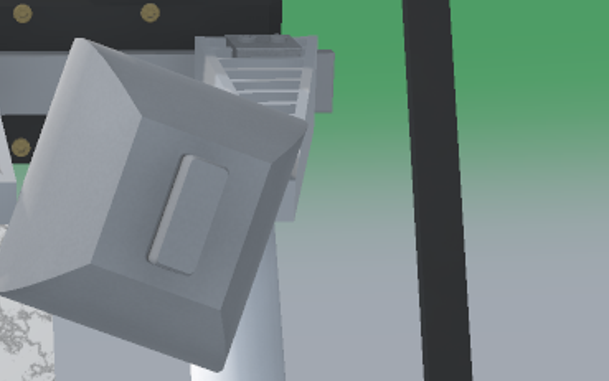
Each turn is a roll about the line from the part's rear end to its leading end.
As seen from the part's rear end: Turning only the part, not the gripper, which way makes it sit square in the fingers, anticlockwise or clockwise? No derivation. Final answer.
Clockwise
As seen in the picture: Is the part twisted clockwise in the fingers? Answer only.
Yes
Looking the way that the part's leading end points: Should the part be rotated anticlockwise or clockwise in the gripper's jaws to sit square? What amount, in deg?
Clockwise, 20°
